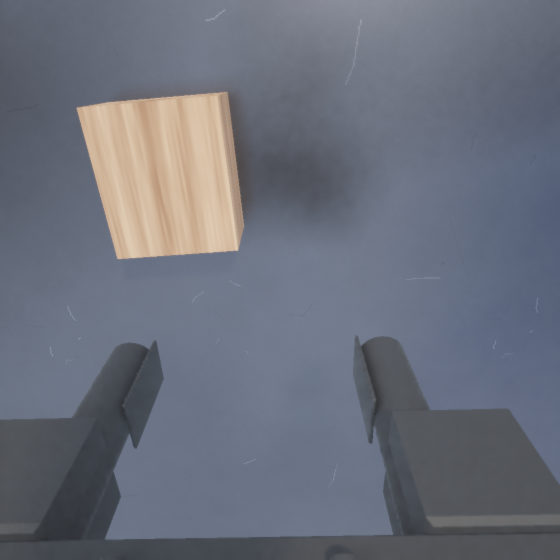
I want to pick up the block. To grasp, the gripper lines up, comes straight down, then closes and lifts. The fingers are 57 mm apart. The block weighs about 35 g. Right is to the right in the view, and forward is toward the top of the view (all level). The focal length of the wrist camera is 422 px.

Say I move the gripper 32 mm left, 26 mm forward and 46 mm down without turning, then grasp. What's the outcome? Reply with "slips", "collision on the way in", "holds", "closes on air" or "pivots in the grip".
holds

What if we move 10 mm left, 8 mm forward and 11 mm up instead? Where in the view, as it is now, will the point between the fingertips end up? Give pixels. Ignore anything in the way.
(215, 358)

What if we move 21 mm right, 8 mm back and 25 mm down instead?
(321, 333)

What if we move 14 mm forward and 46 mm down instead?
(262, 252)

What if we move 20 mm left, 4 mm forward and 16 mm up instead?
(173, 381)

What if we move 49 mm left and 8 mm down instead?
(101, 341)

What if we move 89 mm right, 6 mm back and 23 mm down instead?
(514, 333)

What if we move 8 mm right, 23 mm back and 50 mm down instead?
(282, 330)
